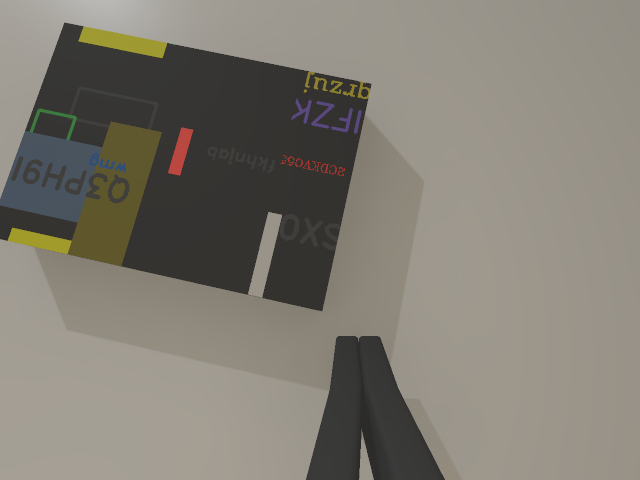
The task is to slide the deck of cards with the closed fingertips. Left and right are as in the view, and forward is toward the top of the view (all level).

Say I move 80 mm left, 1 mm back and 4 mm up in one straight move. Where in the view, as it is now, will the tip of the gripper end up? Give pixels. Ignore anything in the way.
(66, 366)

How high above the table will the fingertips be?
12 mm

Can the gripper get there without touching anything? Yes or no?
Yes
